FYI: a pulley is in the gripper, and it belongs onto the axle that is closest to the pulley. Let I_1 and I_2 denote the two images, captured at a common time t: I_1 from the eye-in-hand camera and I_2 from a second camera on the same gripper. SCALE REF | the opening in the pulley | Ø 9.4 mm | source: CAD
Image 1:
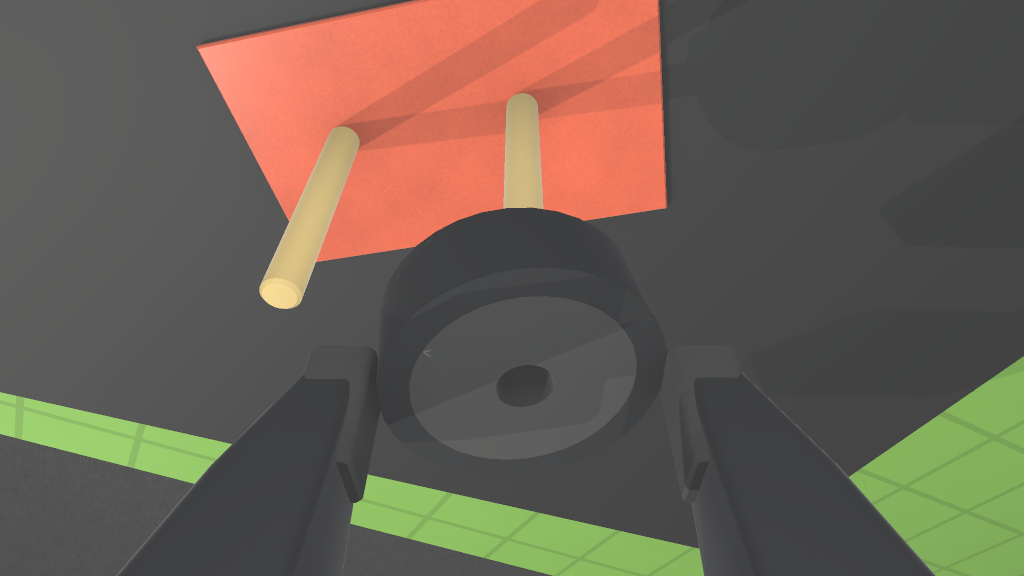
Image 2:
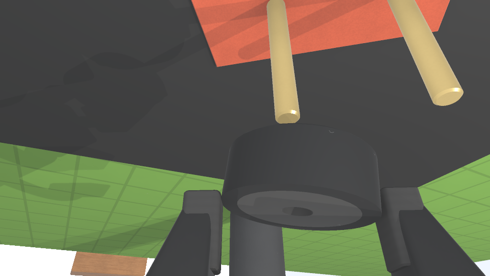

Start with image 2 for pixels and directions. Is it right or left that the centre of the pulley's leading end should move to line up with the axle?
Left
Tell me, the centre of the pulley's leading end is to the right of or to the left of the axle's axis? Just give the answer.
Right
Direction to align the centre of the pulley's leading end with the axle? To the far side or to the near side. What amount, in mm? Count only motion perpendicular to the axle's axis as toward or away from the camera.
0.5 mm to the near side
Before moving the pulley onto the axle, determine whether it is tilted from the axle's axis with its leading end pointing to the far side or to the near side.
Near side
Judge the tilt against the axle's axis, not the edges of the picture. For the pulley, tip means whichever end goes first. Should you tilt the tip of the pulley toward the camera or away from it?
away
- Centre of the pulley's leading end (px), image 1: [510, 317]
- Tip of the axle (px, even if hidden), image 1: [524, 260]
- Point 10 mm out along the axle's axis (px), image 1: [524, 294]
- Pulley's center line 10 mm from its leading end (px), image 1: [518, 355]
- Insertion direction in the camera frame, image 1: [0.01, -0.67, 0.74]
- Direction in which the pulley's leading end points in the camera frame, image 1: [-0.13, -0.60, 0.79]
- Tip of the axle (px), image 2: [287, 119]
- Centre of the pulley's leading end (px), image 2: [299, 159]
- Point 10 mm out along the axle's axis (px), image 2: [290, 143]
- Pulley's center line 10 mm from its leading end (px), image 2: [298, 188]
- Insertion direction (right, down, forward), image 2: [-0.01, -0.84, 0.54]
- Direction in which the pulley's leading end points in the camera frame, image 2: [0.13, -0.87, 0.47]
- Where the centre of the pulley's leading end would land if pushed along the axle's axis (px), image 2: [295, 119]
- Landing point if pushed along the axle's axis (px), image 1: [511, 260]
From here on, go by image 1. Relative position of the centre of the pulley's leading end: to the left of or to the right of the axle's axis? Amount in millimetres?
2.5 mm left
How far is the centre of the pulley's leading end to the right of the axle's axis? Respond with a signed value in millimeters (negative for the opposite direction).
-2.5
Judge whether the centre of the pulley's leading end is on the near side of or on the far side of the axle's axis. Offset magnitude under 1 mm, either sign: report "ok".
ok
